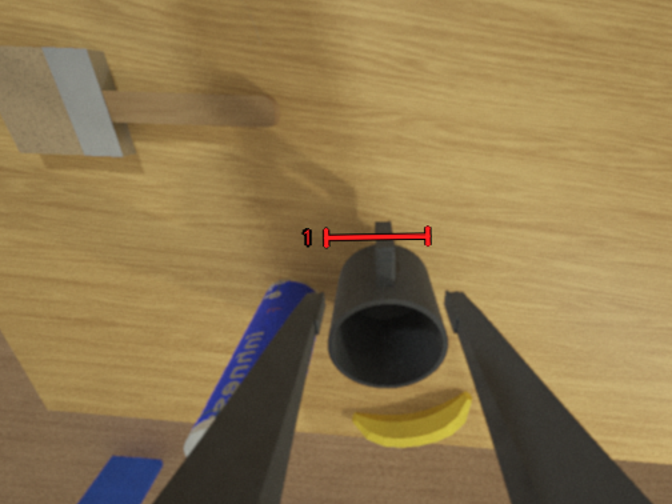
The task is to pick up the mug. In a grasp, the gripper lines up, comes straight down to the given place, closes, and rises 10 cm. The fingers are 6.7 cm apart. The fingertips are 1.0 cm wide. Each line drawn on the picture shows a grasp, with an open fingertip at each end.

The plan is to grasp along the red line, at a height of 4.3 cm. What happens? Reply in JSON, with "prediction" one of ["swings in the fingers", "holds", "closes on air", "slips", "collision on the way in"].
{"prediction": "holds"}
